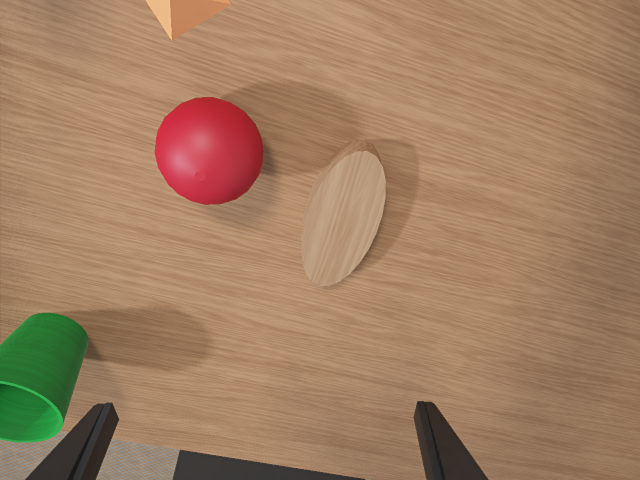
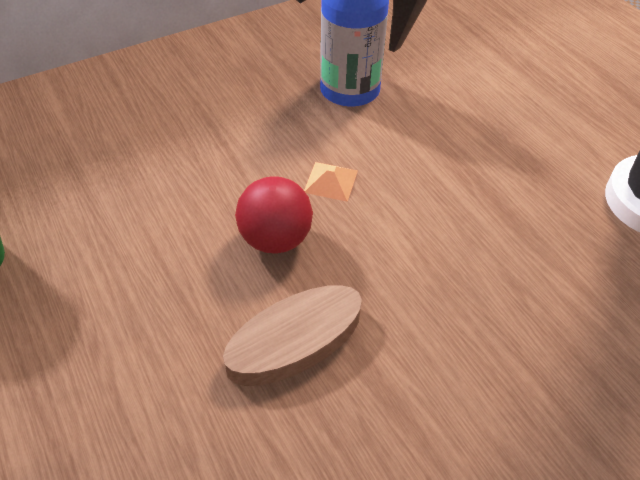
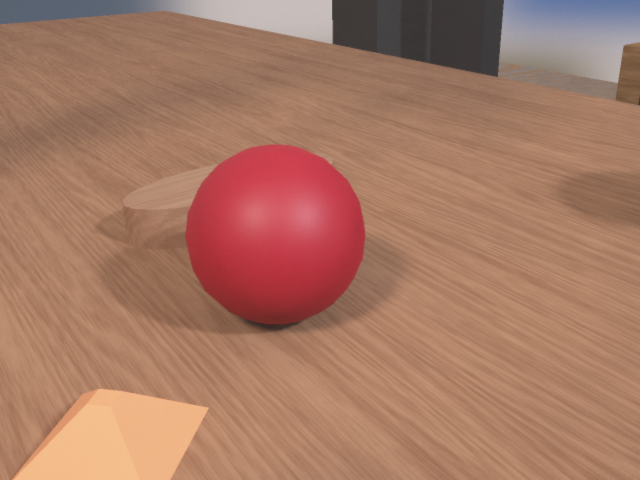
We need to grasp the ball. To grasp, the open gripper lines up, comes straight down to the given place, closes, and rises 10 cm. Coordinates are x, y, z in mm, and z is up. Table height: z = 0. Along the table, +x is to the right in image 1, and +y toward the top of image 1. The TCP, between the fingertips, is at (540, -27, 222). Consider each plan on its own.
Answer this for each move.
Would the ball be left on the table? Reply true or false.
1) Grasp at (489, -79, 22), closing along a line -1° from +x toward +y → true
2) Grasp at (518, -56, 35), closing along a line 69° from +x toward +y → true
